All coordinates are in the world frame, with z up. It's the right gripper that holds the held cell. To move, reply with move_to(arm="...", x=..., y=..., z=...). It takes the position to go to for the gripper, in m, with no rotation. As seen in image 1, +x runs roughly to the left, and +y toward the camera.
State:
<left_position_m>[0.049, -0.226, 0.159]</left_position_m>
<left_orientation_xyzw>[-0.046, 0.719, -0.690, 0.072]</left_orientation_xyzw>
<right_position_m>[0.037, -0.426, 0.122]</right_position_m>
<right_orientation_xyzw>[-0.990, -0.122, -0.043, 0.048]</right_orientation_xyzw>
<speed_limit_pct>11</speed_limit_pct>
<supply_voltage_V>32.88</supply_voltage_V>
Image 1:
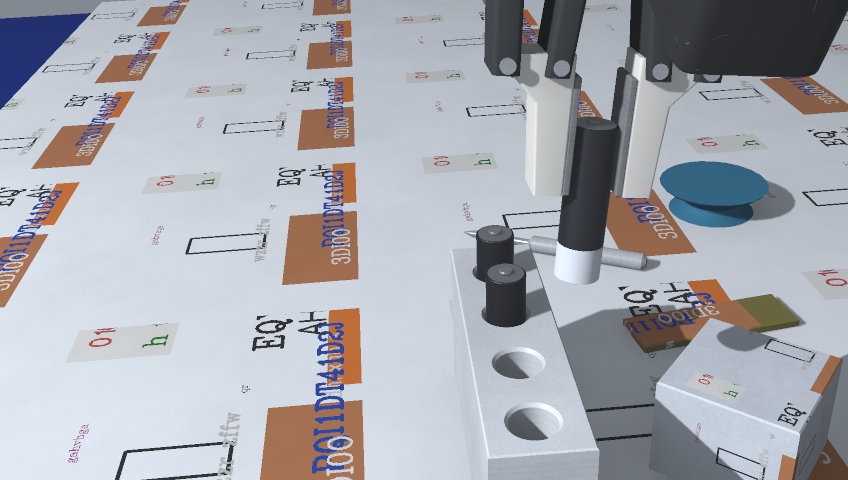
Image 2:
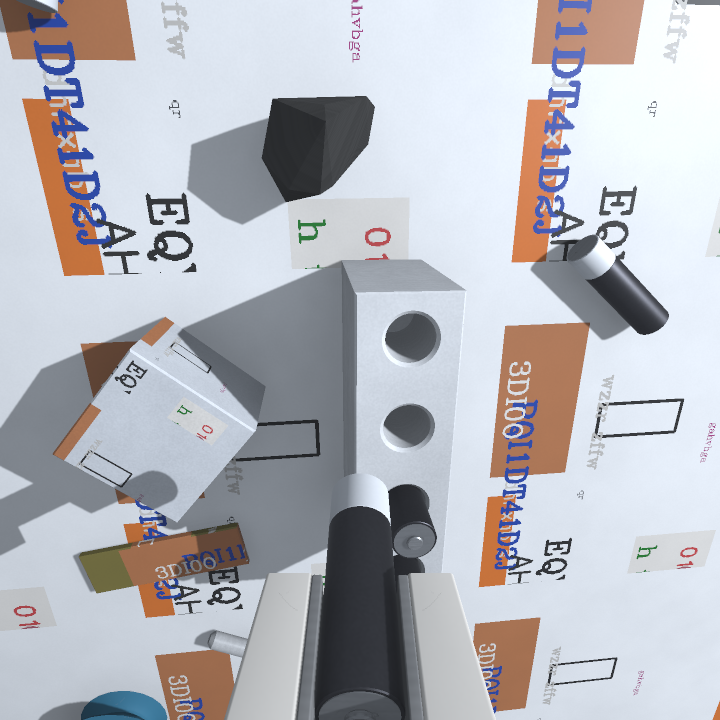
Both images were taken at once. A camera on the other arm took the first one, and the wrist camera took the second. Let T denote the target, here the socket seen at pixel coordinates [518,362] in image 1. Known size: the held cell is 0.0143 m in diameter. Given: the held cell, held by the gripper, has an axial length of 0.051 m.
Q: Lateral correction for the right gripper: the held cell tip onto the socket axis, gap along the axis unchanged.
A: move_to(arm="right", x=0.055, y=-0.421, z=0.122)
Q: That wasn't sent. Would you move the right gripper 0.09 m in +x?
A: move_to(arm="right", x=0.127, y=-0.426, z=0.122)
